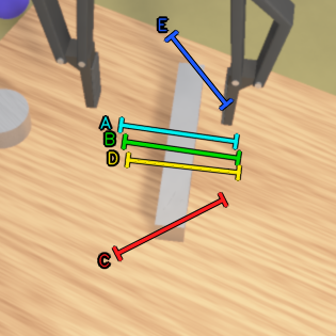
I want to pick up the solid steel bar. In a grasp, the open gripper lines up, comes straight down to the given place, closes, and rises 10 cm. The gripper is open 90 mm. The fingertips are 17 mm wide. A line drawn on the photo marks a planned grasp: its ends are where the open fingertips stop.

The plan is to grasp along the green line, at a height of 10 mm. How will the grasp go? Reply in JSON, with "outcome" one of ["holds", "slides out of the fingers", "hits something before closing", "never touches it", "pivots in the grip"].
{"outcome": "holds"}
